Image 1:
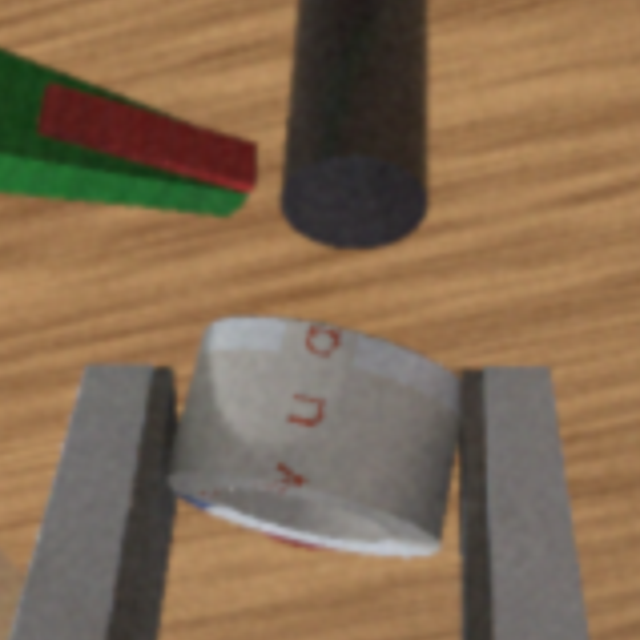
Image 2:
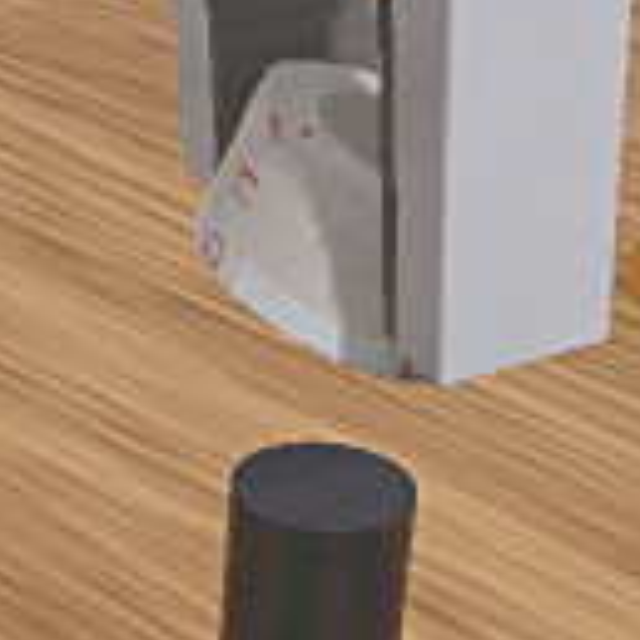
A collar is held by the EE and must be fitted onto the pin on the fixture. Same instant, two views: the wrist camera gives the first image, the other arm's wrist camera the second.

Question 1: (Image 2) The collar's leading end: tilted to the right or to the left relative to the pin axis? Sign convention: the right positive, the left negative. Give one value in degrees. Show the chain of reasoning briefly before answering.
Leading end at (340, 291)
10 mm back along its center line: (407, 164)
If it were straight, that would be at (353, 148)
The difference has a component of 55.8 px to the right
At about 15.75 px/mm, that's 55.8 / 15.75 = 3.5 mm
Its tail end leans asin(3.5 / 10) = 20° that way, so its leading end points to the left
So: -20
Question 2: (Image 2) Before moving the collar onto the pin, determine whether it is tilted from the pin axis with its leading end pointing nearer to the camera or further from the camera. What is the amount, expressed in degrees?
Further, 1°
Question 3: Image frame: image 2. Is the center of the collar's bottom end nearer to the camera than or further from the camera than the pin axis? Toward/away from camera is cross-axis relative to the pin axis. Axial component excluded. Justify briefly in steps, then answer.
Image 2: leading end at (340, 291), pin at (324, 485)
Image 1: leading end at (335, 361), pin at (354, 204)
Let g be the gap along the axis, d the offset away from image 2's camera, and s the offset to the right in image 2
s ≈ -0.1 mm
In image 2 it looks 12.8 mm out along the axis: 0.88 g + 0.48 d = 12.8
In image 1 it looks -1.0 mm across the axis (right is positive): 0.89 d - 0.46 s = -1.0
Solving: g = 15.2 mm, d = -1.2 mm
So: Nearer
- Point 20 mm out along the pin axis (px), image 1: (344, 424)
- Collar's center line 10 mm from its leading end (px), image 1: (304, 499)
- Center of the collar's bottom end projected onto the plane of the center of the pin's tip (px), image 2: (322, 492)
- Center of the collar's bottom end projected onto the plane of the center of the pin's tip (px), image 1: (342, 199)
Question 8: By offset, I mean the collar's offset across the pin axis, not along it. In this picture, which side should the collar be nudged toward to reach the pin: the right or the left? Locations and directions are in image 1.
It should be nudged toward the right.
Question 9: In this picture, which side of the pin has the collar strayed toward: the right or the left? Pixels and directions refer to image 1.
It has strayed toward the left.
